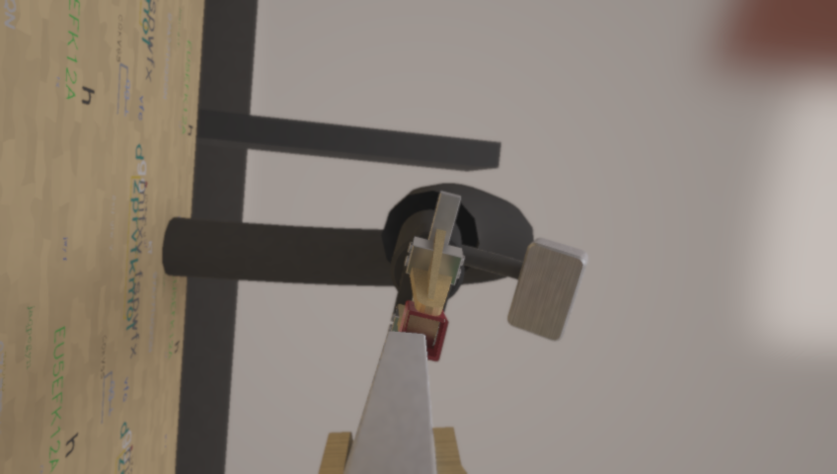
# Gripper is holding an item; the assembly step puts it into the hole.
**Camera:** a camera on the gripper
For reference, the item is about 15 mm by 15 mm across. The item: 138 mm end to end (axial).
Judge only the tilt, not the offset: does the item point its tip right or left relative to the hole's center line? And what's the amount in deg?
1 degree right

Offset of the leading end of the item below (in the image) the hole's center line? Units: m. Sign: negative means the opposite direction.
-0.002

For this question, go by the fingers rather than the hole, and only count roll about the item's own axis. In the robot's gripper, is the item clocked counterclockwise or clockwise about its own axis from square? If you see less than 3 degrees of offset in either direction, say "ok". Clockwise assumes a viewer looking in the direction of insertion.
Clockwise

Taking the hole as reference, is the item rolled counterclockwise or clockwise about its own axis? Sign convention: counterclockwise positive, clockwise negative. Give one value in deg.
+9
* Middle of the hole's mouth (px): (423, 336)
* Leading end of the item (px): (404, 351)
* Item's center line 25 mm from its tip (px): (403, 366)
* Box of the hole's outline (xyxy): [401, 314, 444, 357]
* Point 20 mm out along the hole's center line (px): (424, 344)
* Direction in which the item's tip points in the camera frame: [0.00, 0.00, 1.00]

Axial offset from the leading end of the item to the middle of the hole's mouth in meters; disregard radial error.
Can't tell exactly from nearly end-on: roughly 0.040 to 0.068 m. A side view would settle it.
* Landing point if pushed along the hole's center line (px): (404, 332)
